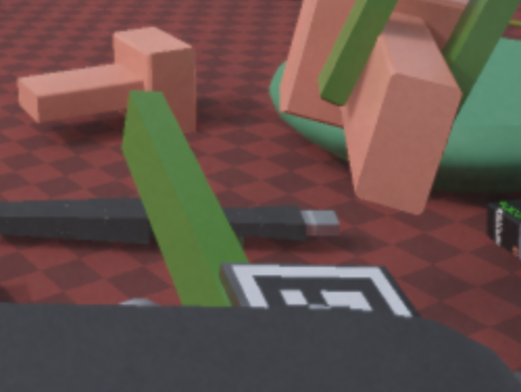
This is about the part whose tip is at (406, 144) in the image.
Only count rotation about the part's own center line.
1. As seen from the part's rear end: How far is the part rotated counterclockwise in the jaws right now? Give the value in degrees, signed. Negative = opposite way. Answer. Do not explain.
-9
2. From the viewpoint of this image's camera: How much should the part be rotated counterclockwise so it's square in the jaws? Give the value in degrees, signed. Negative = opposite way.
-9
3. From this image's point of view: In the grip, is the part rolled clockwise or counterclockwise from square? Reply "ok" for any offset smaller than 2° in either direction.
Counterclockwise
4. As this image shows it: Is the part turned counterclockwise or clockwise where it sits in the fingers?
Counterclockwise
